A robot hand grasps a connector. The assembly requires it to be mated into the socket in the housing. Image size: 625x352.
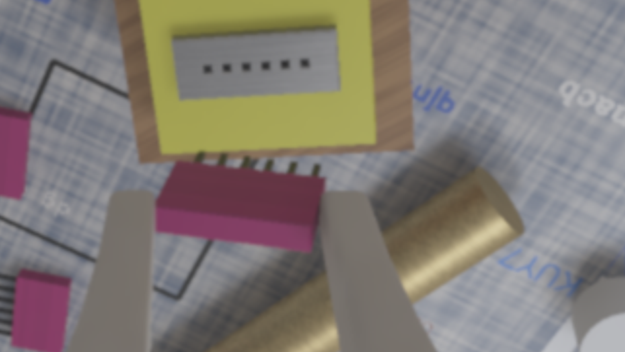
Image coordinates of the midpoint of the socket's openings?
x=255, y=66
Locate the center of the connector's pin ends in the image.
x=259, y=160
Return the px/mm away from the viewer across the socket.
5.2
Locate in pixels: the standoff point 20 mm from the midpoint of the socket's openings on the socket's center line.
x=245, y=113
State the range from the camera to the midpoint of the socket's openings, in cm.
22.5 cm
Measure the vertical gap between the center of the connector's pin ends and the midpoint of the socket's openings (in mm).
41.0
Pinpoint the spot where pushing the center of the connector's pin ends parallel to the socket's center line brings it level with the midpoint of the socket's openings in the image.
x=278, y=55
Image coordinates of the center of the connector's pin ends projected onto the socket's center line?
x=232, y=172
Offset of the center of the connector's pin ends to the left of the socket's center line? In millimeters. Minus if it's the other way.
-3.6
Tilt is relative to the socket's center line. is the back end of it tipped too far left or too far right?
left
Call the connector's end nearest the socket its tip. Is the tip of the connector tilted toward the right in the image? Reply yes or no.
yes
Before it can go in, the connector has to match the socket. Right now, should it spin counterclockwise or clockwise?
counterclockwise
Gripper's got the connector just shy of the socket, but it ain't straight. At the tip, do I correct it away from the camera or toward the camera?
Away
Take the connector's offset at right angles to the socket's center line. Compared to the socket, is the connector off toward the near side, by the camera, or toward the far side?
Toward the near side, 2.9 mm.
